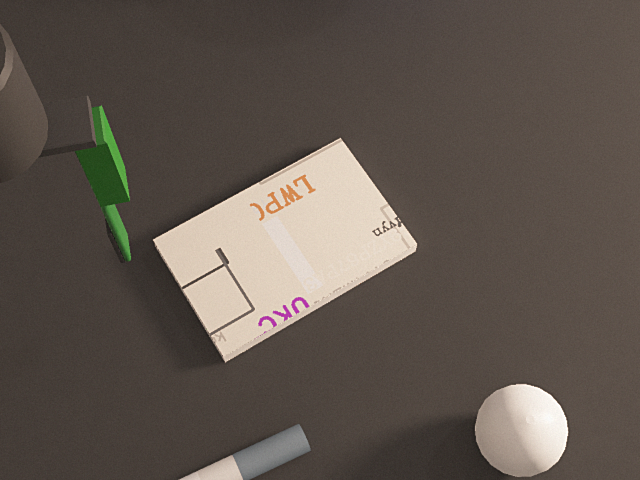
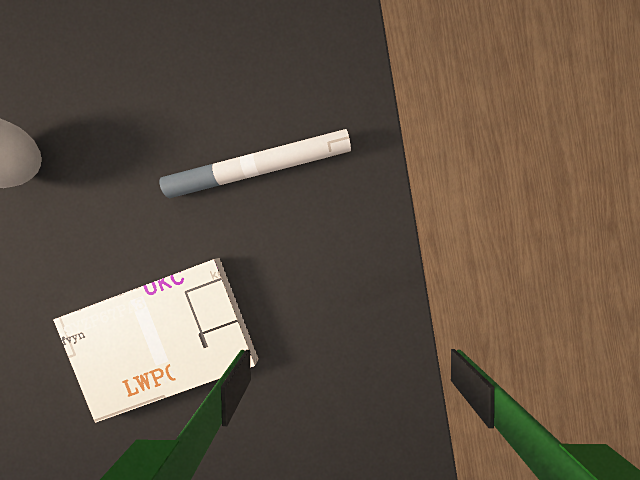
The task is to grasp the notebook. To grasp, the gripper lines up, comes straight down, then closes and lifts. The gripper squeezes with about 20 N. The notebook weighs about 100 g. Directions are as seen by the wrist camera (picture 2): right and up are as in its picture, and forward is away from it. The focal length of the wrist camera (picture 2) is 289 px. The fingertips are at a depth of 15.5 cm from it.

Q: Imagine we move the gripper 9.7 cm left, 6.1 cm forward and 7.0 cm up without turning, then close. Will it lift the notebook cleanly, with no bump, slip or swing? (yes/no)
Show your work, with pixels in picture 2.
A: Open fingertips: (141, 236) and (282, 234)
Their height above the table: 0.9 cm
Way in: clear.
Between the pads: nothing. They close 0.9 cm to the side of it.
Answer: no

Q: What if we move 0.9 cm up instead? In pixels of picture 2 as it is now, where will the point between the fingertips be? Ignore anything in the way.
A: (349, 347)

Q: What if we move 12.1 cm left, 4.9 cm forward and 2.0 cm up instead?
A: (172, 305)

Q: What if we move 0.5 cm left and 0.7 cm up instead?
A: (341, 351)

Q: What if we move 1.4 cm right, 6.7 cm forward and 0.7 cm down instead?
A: (359, 336)

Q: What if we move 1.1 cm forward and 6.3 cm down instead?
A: (347, 466)

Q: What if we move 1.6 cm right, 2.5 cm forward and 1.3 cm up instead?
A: (371, 326)

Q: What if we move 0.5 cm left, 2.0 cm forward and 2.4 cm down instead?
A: (337, 390)

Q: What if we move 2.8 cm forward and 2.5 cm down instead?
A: (344, 384)
